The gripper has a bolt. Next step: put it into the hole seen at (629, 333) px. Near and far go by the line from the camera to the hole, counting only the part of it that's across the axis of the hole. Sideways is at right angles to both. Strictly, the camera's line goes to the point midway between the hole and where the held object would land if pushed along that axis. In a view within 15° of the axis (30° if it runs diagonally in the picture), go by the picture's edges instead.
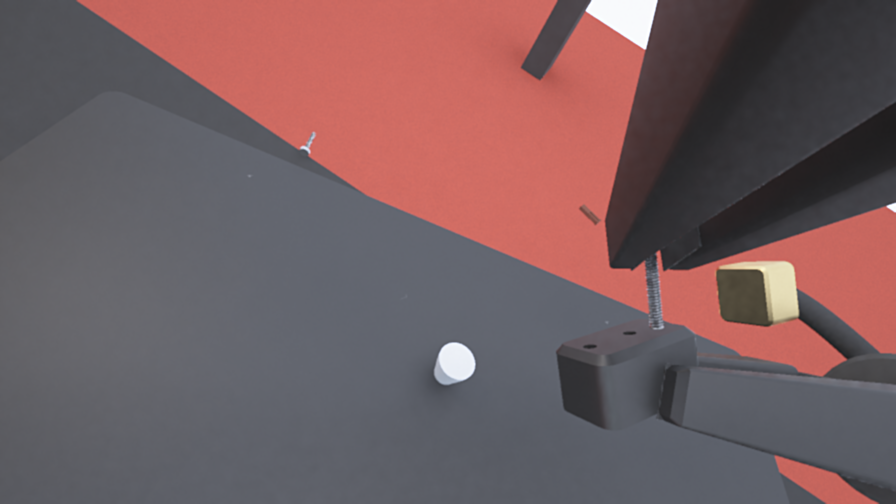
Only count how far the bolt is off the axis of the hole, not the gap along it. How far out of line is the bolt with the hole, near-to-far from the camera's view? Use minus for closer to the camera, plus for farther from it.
-3.1 mm
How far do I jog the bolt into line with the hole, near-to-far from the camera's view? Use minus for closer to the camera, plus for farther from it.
+3.1 mm
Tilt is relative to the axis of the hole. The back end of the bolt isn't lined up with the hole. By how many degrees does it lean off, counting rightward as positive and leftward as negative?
+1.6°
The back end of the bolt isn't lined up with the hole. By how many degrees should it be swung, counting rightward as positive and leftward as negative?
-1.6°
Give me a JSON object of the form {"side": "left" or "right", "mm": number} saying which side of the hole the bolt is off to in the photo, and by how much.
{"side": "right", "mm": 7.9}
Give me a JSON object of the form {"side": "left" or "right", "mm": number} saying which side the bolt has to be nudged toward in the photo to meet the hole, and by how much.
{"side": "left", "mm": 7.9}
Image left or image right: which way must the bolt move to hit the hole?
Image left
